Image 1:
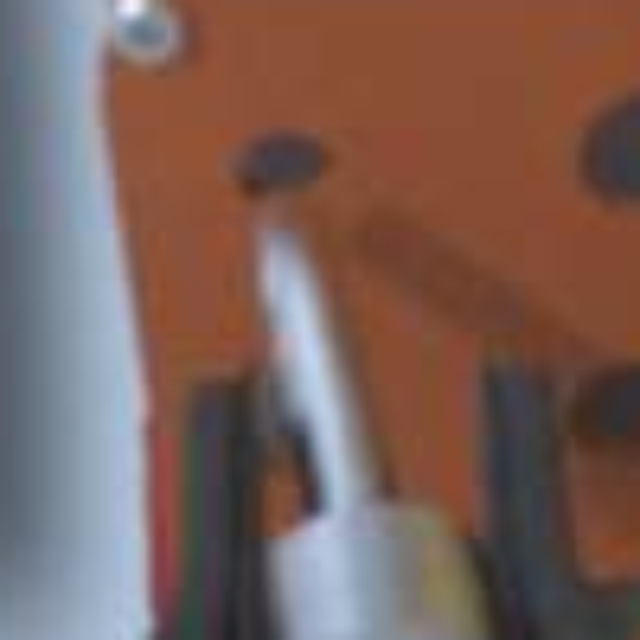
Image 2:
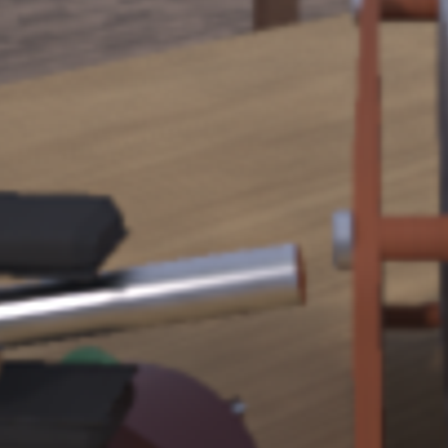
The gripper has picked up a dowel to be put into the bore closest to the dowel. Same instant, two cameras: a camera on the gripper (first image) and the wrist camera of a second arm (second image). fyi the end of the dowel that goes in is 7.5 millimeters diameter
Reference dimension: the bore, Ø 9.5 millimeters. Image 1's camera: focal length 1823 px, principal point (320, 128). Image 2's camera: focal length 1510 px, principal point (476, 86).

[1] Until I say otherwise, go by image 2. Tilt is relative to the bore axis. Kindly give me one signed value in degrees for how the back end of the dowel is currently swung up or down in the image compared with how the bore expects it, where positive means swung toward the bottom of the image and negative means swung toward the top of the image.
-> +7°

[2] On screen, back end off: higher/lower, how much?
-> Lower, 7°

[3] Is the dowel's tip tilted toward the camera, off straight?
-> Yes.

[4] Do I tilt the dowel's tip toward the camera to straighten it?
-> No.
